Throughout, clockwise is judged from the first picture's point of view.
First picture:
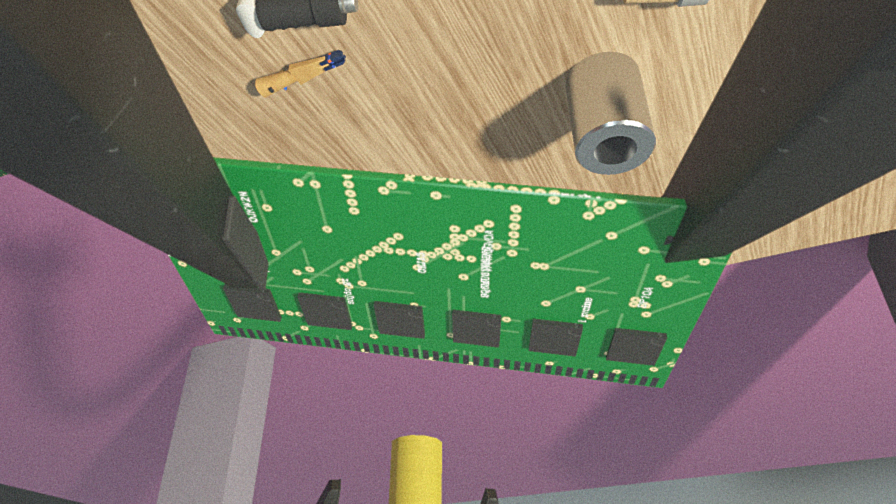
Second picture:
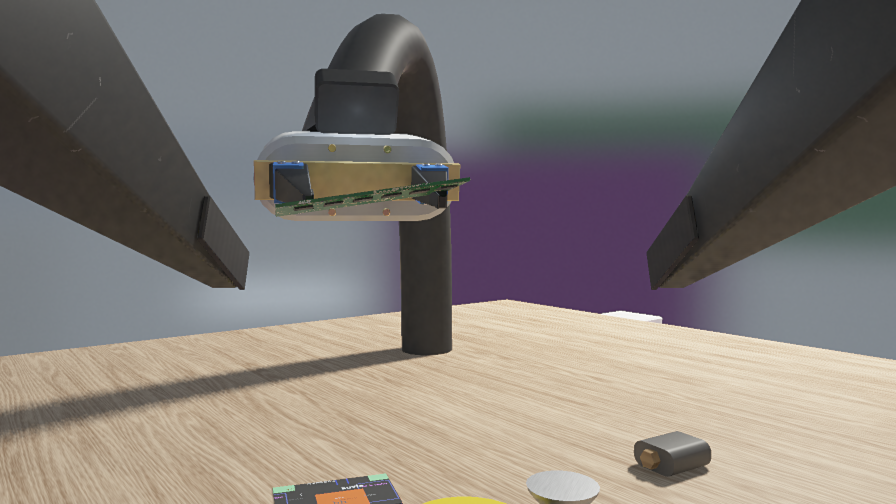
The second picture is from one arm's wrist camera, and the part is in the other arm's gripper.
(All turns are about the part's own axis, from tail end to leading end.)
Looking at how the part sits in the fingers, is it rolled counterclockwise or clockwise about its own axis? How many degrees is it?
Clockwise, 8 deg
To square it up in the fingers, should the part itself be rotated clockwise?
No
